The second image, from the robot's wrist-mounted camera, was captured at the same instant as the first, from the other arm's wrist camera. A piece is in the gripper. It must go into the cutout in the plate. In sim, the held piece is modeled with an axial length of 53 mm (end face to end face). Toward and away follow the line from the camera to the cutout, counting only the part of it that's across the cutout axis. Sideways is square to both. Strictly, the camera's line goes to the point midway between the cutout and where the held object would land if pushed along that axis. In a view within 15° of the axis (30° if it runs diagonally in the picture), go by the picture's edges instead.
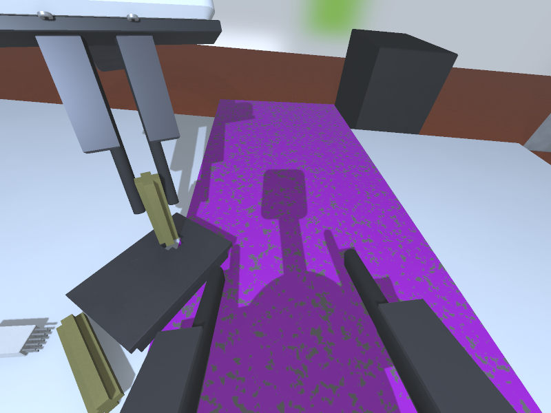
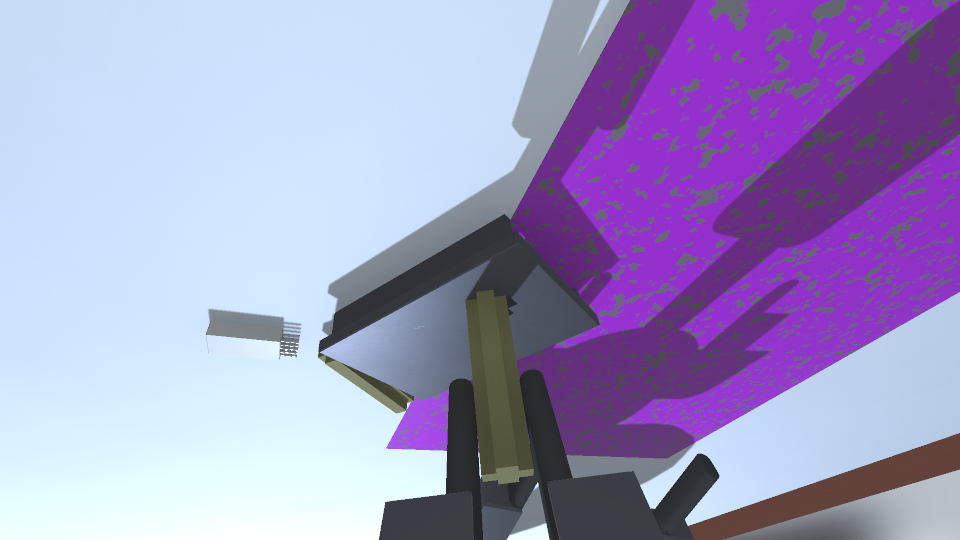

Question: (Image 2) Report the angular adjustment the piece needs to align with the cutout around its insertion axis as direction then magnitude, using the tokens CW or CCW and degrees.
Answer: CCW 31

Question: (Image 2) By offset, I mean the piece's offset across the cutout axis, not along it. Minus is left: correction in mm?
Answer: 2.0 mm

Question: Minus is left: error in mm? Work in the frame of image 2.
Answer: -2.0 mm

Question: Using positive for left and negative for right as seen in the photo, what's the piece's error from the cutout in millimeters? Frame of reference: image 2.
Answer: +2.0 mm

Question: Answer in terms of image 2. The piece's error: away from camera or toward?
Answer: Toward the camera.
